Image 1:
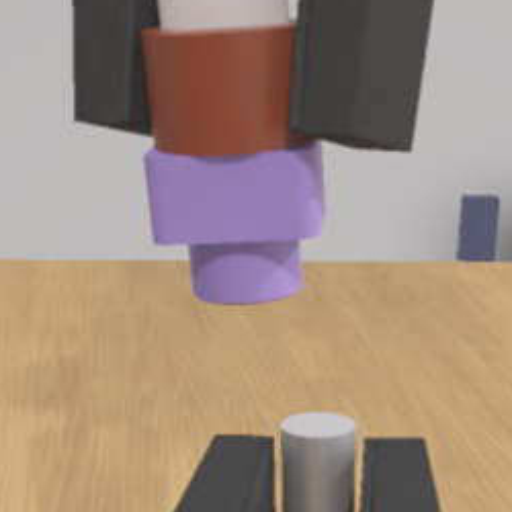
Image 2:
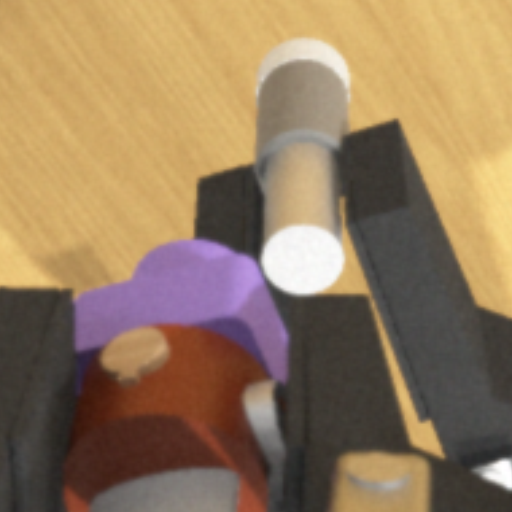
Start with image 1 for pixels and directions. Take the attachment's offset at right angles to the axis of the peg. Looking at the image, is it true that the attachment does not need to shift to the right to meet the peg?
No

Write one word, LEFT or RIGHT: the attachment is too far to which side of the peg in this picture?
LEFT

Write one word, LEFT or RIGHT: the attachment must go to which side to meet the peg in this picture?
RIGHT

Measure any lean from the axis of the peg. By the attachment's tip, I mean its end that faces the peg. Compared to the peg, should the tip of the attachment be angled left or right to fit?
Left.

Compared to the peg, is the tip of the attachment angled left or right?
Right.

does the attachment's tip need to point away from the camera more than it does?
no

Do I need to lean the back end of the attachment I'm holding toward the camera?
No.

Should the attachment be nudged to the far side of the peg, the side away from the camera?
No

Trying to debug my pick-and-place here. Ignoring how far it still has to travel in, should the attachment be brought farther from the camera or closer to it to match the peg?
Closer
